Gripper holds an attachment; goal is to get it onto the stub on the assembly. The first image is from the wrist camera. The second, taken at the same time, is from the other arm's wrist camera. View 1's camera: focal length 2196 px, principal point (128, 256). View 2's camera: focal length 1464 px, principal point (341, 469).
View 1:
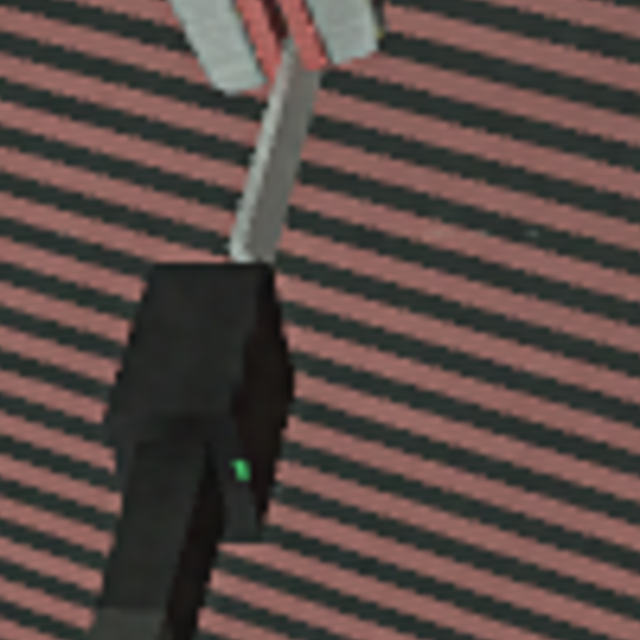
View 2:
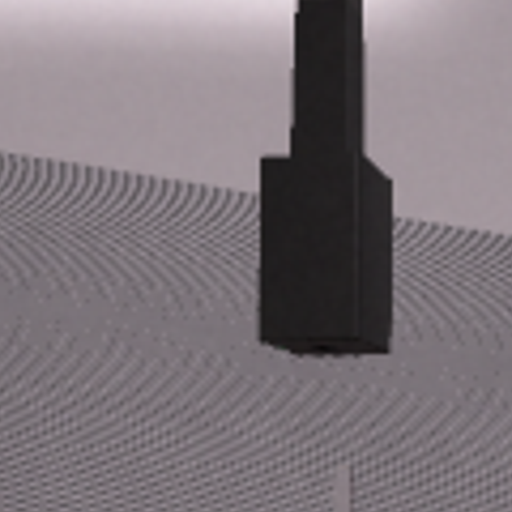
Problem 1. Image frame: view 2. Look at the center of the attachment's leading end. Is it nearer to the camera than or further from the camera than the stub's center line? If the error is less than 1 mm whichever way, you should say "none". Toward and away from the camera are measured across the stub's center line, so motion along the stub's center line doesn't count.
nearer

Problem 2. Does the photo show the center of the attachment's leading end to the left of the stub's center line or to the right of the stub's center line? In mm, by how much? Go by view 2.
left, 1.8 mm

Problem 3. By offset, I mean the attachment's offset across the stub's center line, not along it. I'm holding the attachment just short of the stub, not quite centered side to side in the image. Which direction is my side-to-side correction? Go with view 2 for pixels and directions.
Rightward.

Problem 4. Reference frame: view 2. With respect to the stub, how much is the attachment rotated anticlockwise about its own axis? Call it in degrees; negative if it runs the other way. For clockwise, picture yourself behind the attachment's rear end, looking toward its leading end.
-13
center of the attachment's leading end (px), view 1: (224, 325)
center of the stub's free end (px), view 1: (247, 272)
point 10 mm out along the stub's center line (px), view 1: (227, 346)
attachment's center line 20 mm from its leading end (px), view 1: (178, 495)
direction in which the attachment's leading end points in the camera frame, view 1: [0.21, -0.64, 0.74]
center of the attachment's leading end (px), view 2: (327, 348)
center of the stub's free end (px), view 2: (343, 465)
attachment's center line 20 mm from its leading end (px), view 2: (328, 154)
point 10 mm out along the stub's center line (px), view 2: (344, 370)
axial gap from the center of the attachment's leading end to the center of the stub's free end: 11.9 mm
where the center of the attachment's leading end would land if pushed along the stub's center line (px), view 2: (326, 464)
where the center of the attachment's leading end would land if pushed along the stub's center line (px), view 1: (248, 237)

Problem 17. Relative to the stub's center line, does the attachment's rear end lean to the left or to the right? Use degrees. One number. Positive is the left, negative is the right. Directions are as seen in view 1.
0
